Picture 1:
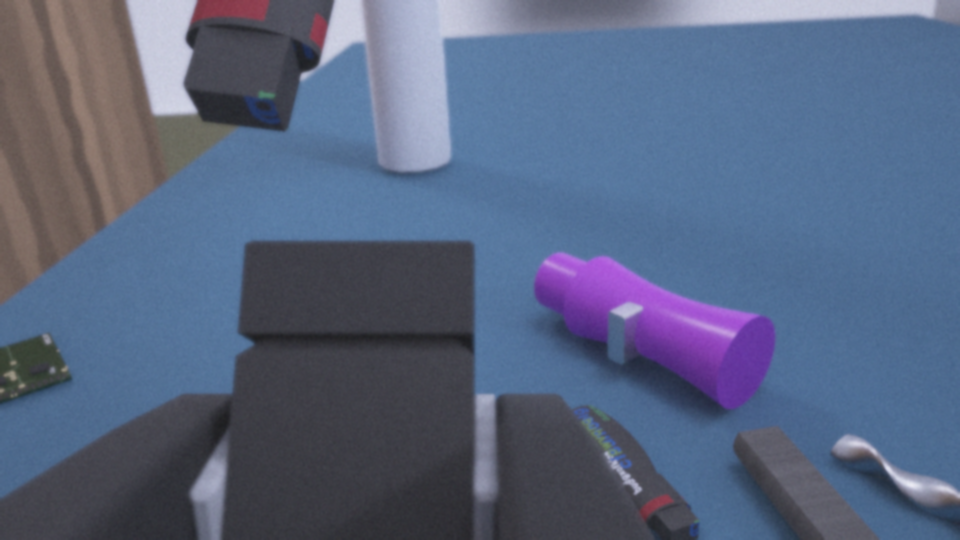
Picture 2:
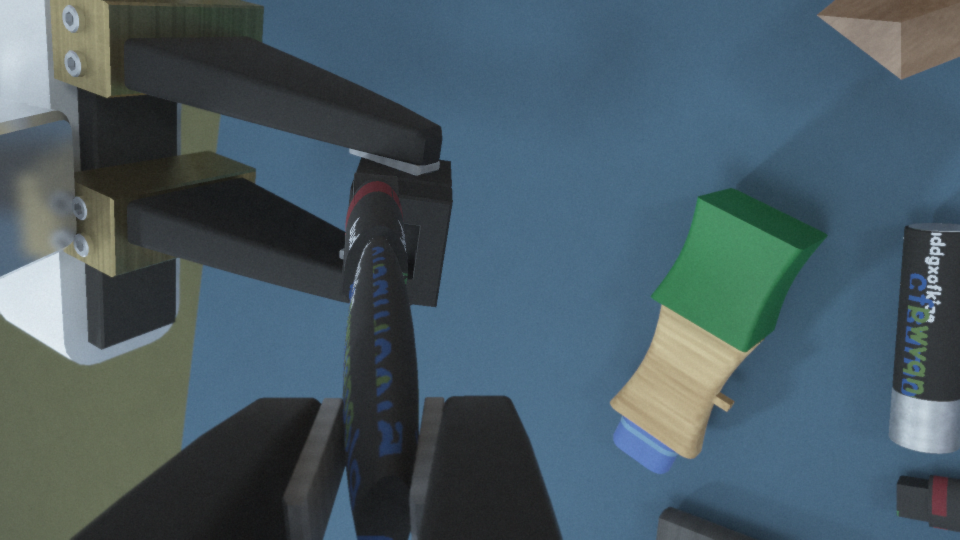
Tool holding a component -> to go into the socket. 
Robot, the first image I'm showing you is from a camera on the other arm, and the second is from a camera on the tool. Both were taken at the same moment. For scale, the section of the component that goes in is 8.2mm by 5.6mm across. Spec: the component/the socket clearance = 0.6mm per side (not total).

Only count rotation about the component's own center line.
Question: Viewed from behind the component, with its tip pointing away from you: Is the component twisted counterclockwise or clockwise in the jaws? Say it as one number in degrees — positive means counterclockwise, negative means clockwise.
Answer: -9.6
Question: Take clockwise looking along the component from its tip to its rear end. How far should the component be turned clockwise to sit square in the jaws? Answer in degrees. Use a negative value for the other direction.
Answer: 9.6
